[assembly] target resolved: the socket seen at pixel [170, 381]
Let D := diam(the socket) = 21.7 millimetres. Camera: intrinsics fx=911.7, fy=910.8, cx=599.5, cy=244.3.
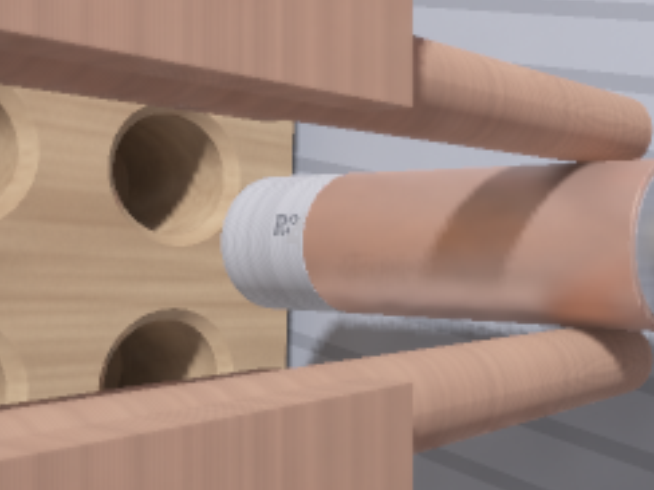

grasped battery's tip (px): [276, 242]
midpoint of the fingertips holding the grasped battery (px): [622, 244]
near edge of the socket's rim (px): [110, 383]
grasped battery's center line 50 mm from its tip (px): [536, 244]
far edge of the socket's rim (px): [223, 380]
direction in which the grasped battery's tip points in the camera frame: [-0.86, -0.01, 0.51]
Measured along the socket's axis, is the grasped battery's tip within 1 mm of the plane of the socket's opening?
no
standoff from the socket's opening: 27.8 mm
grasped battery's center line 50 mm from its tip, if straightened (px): [534, 236]
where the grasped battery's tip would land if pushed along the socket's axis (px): [168, 245]
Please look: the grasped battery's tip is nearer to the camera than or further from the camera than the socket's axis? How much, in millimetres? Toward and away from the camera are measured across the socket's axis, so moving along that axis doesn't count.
nearer, 2.6 mm
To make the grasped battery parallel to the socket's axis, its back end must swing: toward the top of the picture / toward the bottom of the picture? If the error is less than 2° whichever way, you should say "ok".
ok
